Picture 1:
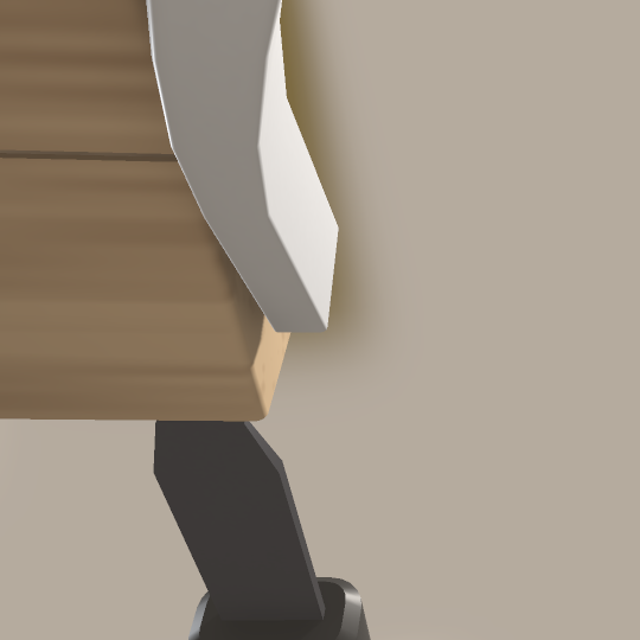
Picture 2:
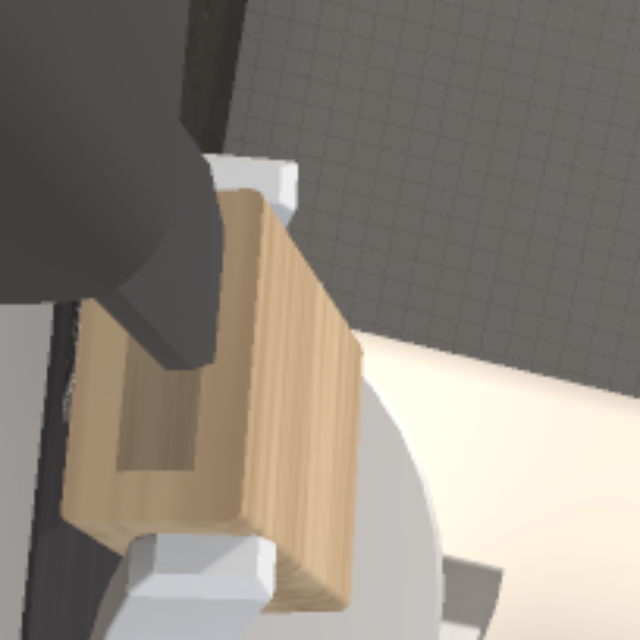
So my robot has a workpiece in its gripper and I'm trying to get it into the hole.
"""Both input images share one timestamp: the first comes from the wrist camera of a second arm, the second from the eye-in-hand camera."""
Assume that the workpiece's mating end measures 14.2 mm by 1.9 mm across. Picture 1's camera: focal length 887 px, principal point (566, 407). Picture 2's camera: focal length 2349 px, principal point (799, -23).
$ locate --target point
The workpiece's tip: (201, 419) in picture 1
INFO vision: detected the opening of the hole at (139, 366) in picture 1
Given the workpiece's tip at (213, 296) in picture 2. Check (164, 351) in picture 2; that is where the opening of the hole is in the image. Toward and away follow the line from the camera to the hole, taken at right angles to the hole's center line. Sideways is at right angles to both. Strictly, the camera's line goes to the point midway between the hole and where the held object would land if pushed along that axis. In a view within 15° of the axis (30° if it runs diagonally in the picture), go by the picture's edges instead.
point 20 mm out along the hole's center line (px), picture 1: (195, 499)
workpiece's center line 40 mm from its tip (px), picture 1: (272, 610)
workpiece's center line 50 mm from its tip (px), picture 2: (5, 42)
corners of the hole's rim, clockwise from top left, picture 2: (136, 236), (212, 235), (194, 470), (115, 471)
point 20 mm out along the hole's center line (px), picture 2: (96, 281)
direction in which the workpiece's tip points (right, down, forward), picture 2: [-0.02, 0.39, 0.92]
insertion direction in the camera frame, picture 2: [-0.01, 0.39, 0.92]
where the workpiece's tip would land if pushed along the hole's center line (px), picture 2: (254, 345)
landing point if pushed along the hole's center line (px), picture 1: (163, 319)
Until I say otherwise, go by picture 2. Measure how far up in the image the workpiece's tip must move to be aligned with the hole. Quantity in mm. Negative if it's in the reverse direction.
-0.4
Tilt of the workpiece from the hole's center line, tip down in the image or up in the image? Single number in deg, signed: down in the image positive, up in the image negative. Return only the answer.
0
